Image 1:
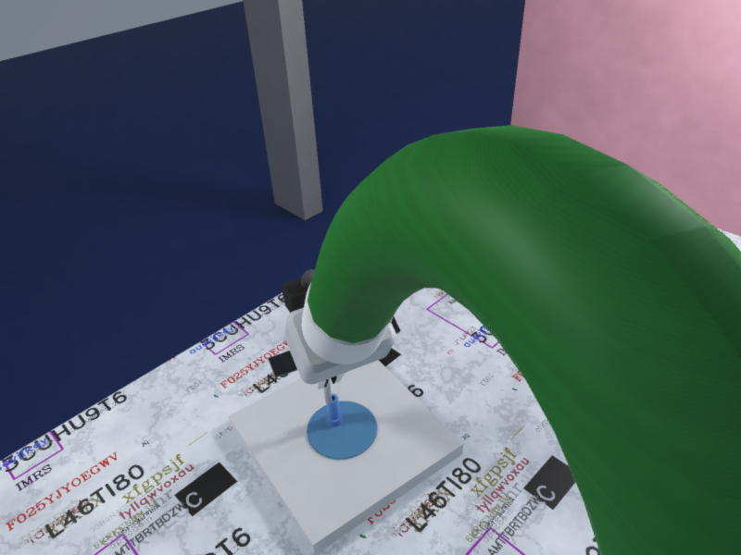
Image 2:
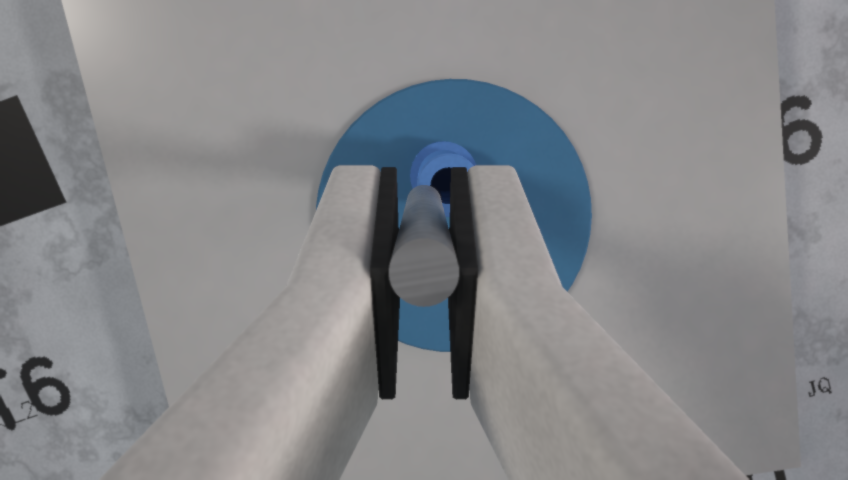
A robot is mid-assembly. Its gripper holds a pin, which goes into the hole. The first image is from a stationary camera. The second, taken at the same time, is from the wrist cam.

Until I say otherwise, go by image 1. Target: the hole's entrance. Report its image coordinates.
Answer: (332, 398)
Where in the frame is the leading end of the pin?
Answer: (328, 401)
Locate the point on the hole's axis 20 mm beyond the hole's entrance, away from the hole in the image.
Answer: (330, 385)
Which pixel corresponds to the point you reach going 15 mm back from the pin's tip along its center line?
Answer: (327, 391)
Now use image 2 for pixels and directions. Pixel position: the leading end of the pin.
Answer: (424, 202)
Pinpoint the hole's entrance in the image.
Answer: (448, 185)
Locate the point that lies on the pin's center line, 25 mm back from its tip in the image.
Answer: (424, 219)
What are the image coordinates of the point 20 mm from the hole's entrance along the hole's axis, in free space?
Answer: (453, 196)
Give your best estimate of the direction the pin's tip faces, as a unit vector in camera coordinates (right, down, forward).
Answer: [0.00, -0.18, 0.98]
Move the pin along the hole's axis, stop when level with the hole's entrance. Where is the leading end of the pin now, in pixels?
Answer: (424, 201)
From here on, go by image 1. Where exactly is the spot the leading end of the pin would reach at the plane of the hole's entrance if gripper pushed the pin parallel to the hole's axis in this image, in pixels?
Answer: (328, 401)
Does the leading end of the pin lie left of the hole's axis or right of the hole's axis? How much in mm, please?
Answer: 4 mm left
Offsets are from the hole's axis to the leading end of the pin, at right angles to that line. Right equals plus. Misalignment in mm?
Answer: -4 mm
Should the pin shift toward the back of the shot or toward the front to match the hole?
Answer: Toward the back
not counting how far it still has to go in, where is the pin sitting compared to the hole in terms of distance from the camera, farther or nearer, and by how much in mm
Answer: nearer, 5 mm
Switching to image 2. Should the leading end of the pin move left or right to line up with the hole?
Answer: Right
